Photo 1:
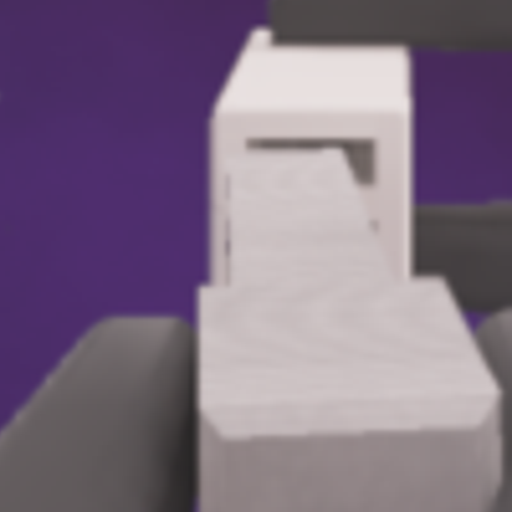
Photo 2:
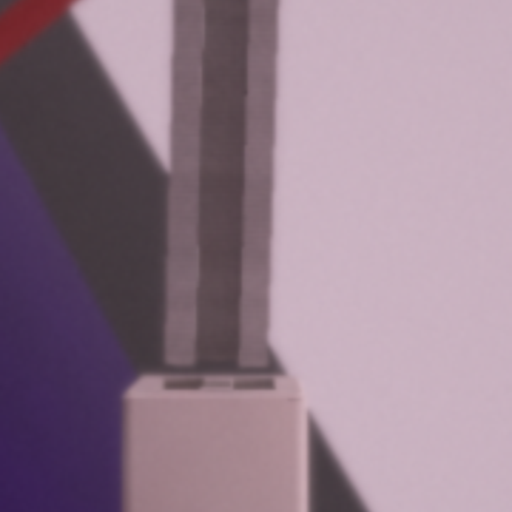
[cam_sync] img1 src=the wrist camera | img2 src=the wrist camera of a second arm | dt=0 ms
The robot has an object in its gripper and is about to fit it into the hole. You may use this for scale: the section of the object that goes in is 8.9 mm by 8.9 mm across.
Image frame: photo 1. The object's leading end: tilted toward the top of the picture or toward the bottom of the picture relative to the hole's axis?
down
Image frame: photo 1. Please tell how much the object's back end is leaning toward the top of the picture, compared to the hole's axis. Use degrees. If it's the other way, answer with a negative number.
2
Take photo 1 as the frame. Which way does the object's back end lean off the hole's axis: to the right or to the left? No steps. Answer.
right
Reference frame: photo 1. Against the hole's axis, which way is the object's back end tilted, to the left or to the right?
right
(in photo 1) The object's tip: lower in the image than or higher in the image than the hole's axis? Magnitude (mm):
0.0 mm
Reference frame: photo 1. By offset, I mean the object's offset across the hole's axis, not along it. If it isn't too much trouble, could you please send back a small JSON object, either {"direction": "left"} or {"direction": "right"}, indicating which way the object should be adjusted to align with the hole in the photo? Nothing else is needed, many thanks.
{"direction": "right"}
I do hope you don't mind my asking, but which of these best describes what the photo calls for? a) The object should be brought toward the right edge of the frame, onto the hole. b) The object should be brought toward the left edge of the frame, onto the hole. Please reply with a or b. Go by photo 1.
a
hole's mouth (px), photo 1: x=311, y=203
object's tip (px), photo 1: x=284, y=209
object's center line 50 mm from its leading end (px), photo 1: x=318, y=380
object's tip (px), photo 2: x=217, y=357
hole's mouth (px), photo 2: x=216, y=383
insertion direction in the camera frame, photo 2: [0.00, 1.00, 0.02]
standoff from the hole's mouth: 2.2 mm
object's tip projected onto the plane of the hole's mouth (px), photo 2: x=217, y=381
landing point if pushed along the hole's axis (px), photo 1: x=285, y=203
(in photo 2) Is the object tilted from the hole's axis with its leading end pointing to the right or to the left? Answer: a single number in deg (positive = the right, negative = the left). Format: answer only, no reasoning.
-2
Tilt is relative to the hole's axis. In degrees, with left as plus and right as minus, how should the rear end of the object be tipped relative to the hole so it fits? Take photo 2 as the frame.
+2°
